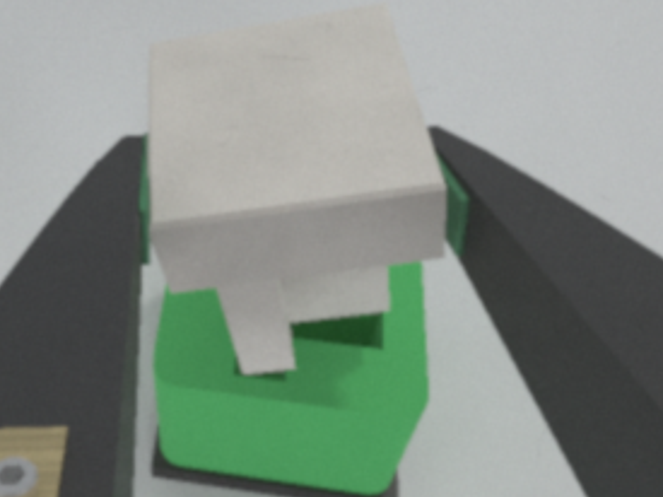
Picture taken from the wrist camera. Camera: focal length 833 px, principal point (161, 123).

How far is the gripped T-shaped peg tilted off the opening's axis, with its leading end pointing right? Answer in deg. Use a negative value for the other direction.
11
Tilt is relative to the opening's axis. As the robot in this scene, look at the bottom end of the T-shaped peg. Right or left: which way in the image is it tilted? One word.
right
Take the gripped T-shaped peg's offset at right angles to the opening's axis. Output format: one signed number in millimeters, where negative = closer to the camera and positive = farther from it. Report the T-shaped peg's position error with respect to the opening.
-2.6
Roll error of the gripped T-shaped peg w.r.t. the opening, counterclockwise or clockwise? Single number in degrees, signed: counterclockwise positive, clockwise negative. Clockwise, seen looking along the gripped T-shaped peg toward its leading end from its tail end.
10
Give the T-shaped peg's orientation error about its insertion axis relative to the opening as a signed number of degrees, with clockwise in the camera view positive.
-10°
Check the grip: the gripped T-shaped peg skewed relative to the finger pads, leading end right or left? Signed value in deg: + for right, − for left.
10
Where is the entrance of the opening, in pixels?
(311, 318)
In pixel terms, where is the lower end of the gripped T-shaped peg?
(310, 301)
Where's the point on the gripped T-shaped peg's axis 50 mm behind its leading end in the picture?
(289, 178)
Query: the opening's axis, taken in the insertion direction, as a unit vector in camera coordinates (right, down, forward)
[0.04, 0.67, 0.74]
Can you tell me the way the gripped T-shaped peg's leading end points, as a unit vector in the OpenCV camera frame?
[0.22, 0.69, 0.69]
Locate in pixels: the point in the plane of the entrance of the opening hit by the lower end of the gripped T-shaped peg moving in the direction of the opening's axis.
(306, 326)
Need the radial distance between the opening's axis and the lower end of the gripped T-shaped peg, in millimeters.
2.7 mm
